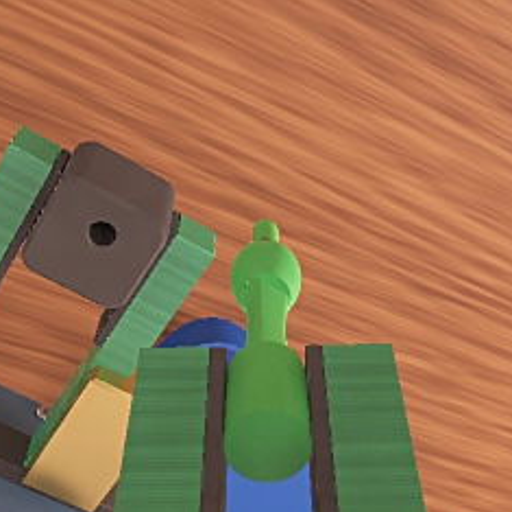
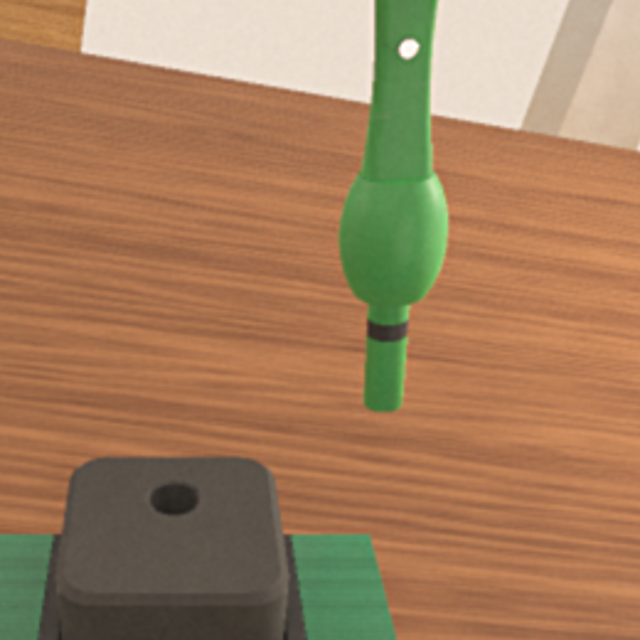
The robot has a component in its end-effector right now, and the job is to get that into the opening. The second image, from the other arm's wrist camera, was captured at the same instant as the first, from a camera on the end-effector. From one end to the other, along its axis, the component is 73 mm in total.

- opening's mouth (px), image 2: (173, 497)
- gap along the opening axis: 0.4 mm
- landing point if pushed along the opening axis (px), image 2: (382, 406)
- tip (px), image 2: (382, 403)
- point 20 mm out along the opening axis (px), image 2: (174, 349)
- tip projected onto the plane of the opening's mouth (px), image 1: (264, 229)

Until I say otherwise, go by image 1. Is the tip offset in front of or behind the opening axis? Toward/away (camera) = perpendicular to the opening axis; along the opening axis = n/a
in front
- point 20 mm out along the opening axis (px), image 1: (84, 285)
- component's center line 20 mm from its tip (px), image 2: (391, 260)

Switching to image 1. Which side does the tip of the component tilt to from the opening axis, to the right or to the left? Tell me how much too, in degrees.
1.4° right
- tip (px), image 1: (264, 230)
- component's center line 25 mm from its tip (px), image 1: (265, 282)
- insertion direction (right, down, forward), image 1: [0.00, -0.50, 0.87]

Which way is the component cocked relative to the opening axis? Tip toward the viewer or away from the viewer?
away
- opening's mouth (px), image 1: (102, 234)

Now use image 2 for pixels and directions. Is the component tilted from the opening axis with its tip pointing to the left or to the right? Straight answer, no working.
right

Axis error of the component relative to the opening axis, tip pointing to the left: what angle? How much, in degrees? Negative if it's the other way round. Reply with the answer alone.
-4.3
